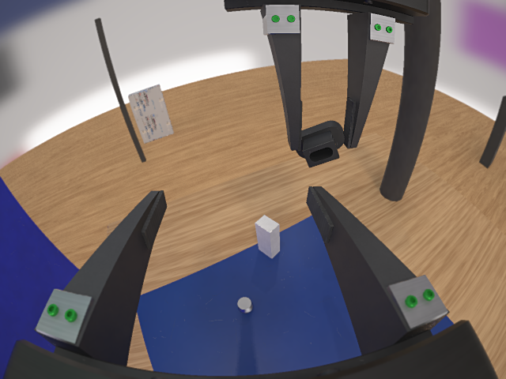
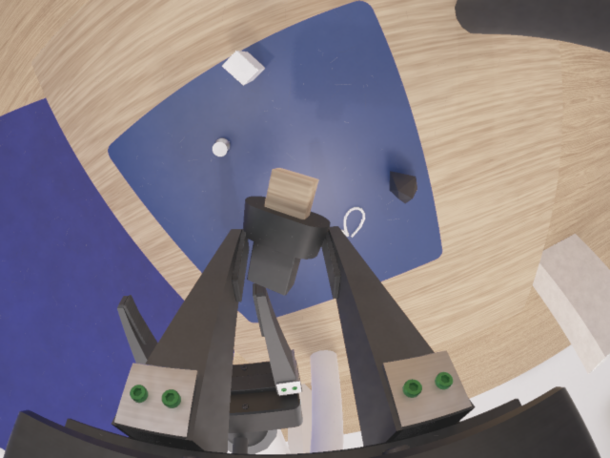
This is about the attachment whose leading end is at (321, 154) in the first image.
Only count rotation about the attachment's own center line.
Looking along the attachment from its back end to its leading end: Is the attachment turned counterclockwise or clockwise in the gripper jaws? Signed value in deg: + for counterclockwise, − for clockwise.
-23
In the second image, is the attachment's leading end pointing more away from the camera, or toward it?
Away
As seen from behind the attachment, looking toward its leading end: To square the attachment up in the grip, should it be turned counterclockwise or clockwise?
Counterclockwise
